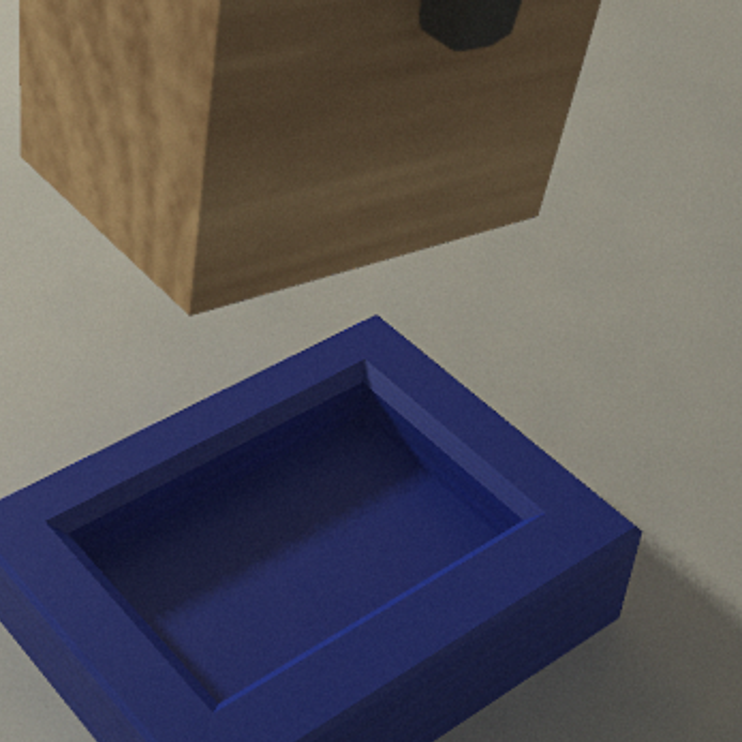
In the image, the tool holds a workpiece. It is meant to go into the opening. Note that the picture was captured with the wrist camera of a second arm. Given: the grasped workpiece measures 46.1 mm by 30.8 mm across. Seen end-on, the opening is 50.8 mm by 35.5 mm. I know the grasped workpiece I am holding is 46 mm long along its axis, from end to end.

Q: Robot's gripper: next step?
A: Swing the workpiece's tail end 9 degrees left and 5 degrees to the near side, pivoting on its leading end. Then slide it straight in.
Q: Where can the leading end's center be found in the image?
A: (288,190)
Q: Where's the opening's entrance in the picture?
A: (297,516)
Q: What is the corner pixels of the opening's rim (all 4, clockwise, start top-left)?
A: (65,523), (362,371), (525,510), (217,694)
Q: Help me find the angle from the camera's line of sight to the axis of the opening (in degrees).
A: 43 degrees
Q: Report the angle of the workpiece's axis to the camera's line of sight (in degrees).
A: 62 degrees
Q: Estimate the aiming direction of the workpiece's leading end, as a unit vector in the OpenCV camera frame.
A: [-0.17, 0.68, 0.71]
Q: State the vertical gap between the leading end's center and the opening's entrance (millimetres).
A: 49.9 mm
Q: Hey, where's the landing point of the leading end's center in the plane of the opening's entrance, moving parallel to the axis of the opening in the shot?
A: (295,514)
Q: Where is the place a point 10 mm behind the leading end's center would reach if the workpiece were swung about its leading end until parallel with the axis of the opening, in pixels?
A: (286,103)
